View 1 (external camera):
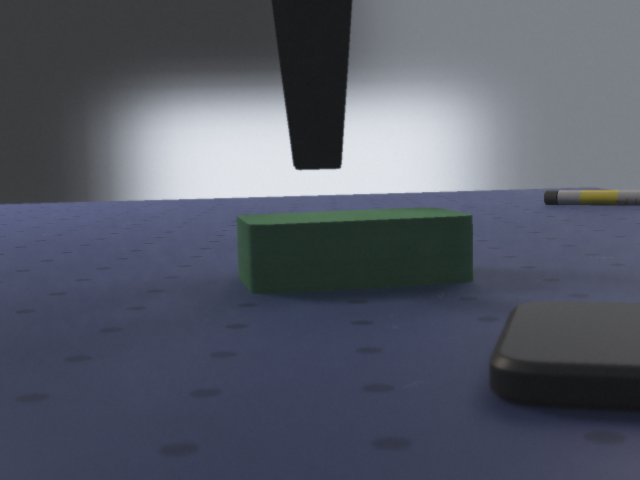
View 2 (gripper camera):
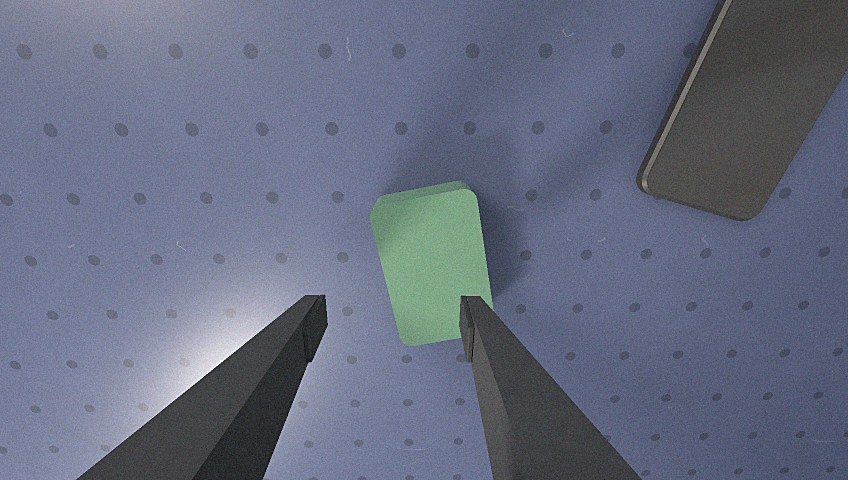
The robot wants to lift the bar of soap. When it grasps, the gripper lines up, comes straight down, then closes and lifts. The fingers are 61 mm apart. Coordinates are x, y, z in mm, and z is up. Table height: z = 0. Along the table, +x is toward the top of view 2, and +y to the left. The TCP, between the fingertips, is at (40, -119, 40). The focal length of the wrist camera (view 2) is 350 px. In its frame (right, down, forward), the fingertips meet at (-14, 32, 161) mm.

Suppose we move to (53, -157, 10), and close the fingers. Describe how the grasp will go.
A finger hits the bar of soap on the way in.

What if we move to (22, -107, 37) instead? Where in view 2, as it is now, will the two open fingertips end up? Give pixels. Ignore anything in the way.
(306, 337) and (432, 338)

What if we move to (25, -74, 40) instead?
(234, 337) and (364, 338)

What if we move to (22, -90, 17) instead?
(286, 317) and (400, 318)

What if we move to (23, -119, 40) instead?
(330, 341) and (458, 341)

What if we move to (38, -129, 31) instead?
(353, 303) and (478, 304)

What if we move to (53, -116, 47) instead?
(313, 289) and (455, 290)

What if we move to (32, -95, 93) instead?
(215, 416) and (405, 415)
